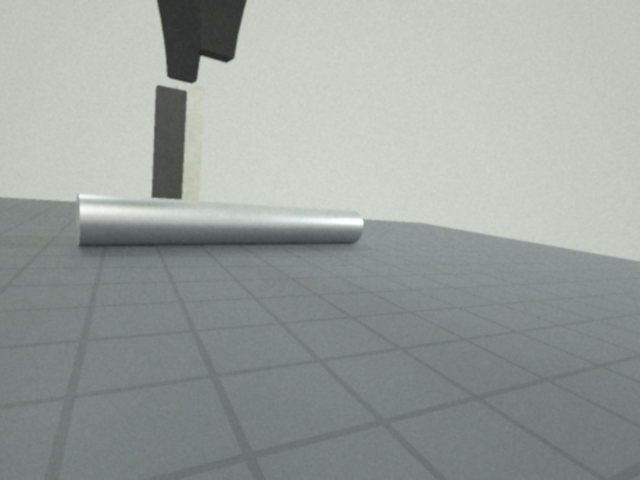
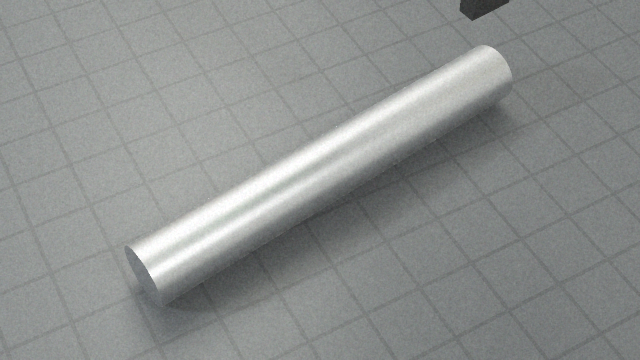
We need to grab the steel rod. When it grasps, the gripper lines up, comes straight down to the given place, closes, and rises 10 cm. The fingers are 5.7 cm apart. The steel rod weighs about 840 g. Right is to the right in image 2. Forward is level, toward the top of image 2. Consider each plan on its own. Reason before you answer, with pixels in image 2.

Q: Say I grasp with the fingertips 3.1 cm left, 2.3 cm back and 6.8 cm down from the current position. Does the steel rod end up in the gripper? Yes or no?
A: Open fingertips: (292, 92) and (376, 178)
Their height above the table: 3.3 cm
Way in: clear.
Between the pads: nothing. They close 0.6 cm short of it.
Answer: No

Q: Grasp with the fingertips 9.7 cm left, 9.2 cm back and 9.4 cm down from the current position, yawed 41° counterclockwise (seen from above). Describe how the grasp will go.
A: Open fingertips: (88, 297) and (230, 329)
Their height above the table: 0.7 cm
Way in: clear.
The fingers overlap it by 2.0 cm from their tips.
They meet a corner or a slope.
That's too steep for friction to hold.
Answer: It slips out as the fingers close.
